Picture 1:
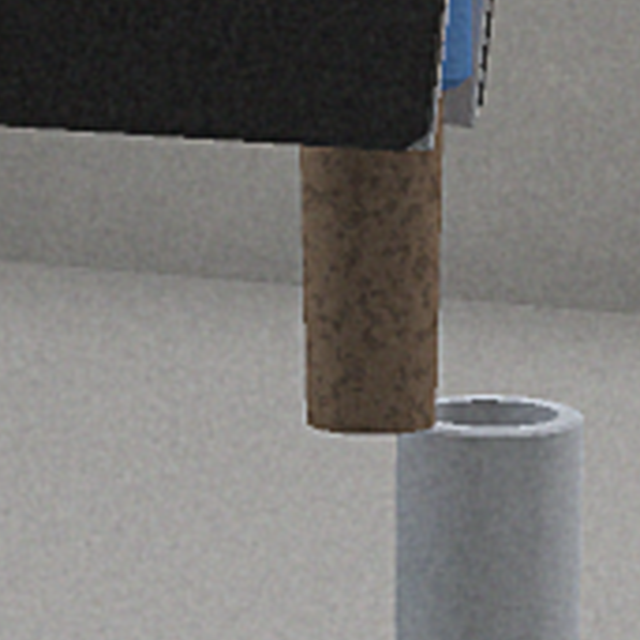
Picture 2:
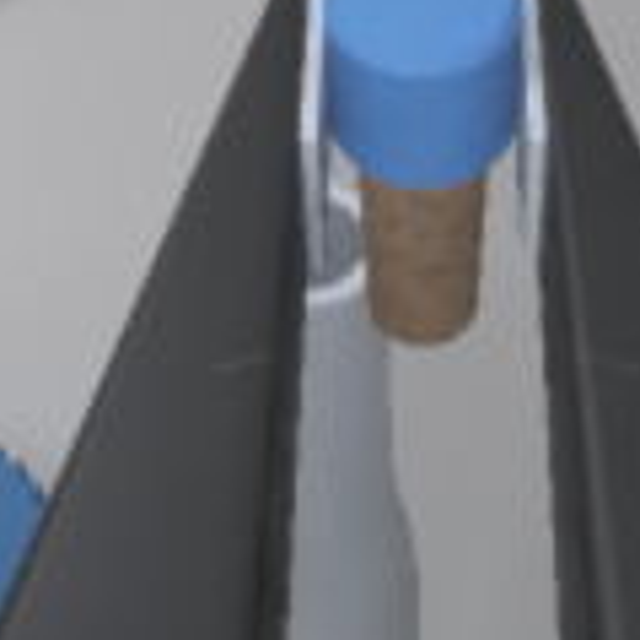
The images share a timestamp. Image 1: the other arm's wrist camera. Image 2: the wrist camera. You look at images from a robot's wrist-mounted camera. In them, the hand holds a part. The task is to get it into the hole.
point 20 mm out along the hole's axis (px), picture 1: (493, 192)
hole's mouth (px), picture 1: (490, 413)
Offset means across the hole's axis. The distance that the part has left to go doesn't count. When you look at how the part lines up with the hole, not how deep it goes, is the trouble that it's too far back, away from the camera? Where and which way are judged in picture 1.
No
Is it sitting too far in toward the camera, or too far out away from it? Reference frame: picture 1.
Too far in toward the camera
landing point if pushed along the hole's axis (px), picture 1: (371, 435)
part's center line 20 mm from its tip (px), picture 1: (371, 191)
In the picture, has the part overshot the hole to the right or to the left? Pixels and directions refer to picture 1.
It has overshot to the left.
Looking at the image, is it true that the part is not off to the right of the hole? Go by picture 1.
Yes
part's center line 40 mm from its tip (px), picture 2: (423, 38)
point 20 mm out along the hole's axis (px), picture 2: (295, 121)
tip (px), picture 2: (422, 300)
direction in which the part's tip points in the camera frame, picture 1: [-0.03, 0.97, 0.23]
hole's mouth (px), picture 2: (305, 242)
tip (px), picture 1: (371, 422)
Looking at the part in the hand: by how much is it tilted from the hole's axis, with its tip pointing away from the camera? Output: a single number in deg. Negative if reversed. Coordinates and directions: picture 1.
0
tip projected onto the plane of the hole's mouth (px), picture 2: (422, 307)
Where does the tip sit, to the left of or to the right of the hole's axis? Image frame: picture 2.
right
